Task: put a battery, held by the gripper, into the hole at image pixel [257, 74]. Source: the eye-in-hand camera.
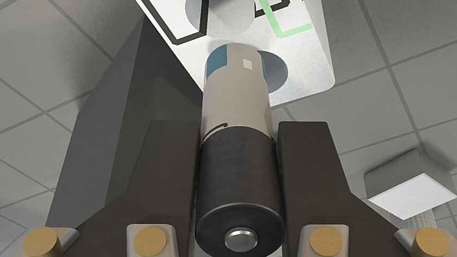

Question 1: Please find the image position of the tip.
[234, 69]
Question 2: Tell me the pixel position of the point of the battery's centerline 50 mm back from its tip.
[241, 236]
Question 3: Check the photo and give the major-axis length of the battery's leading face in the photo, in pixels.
60 px
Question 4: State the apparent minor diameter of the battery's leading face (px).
52 px
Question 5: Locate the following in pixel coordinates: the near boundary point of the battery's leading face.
[234, 42]
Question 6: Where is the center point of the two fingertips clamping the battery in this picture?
[239, 138]
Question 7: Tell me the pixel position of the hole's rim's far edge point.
[256, 95]
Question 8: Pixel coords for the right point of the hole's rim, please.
[288, 73]
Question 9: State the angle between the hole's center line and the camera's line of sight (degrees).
44°
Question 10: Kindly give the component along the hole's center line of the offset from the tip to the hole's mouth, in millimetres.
3.9 mm
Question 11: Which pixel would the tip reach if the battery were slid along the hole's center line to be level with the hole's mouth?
[235, 57]
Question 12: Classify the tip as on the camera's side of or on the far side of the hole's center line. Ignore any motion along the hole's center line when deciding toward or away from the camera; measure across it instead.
camera's side
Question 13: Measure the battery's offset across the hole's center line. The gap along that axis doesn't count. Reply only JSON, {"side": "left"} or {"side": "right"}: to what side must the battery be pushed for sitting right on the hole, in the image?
{"side": "right"}
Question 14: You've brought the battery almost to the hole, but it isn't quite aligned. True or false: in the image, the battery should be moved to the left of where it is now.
False
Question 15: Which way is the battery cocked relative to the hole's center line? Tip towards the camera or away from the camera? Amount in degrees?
away, 13°
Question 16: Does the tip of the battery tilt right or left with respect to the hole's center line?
left
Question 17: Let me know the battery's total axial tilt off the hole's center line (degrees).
13°
